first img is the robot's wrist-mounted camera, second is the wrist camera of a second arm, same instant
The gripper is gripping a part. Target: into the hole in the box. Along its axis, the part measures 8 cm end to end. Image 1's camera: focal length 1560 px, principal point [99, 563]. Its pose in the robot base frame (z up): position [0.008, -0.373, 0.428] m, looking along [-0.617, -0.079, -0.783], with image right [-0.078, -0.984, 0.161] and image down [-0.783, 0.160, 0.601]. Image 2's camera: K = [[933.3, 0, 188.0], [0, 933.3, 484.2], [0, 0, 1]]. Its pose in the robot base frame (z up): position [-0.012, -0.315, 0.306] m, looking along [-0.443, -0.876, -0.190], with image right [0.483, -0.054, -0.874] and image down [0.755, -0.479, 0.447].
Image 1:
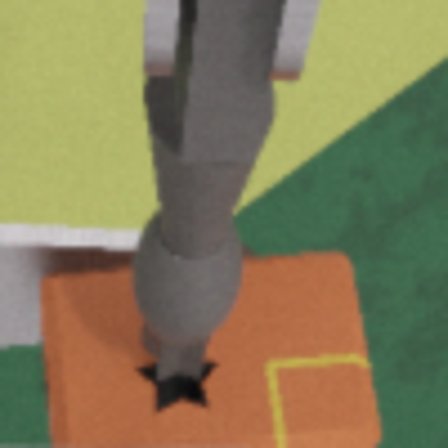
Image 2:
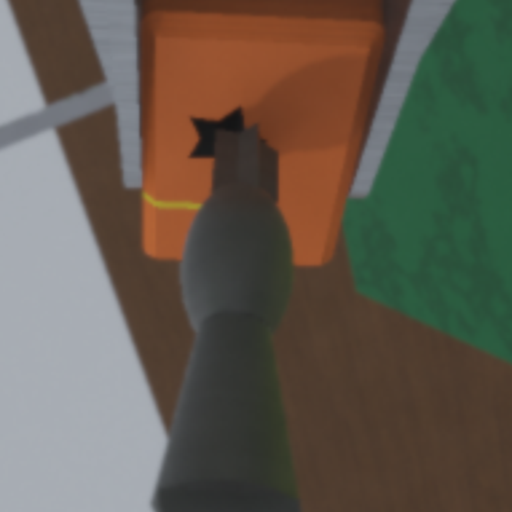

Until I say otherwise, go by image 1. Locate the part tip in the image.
[176, 355]

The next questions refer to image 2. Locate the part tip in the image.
[243, 147]

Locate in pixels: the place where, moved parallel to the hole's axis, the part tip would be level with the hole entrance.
[243, 140]

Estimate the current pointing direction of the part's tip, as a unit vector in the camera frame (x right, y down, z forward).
[0.06, -0.87, 0.48]

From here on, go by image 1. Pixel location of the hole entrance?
[178, 378]

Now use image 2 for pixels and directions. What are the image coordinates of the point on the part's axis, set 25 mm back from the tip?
[236, 294]

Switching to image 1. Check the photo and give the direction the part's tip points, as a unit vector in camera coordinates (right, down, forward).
[-0.01, 0.34, 0.94]

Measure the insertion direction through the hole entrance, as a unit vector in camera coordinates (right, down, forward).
[-0.02, 0.37, 0.93]

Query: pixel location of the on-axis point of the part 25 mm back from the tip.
[189, 253]

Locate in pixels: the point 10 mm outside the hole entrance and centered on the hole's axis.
[183, 339]

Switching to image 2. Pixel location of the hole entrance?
[224, 139]

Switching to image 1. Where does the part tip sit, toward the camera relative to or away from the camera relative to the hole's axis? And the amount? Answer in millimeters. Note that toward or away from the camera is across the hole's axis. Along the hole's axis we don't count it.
2.5 mm away

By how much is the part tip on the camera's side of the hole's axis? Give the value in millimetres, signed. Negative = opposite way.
-2.5

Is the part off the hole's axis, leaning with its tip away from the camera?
yes

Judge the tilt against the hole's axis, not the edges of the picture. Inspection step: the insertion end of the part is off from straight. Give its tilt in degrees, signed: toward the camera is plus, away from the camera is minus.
-2°

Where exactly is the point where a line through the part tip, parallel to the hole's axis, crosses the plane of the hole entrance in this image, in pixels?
[175, 360]

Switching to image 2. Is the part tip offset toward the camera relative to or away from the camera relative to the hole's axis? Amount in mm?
0.1 mm away
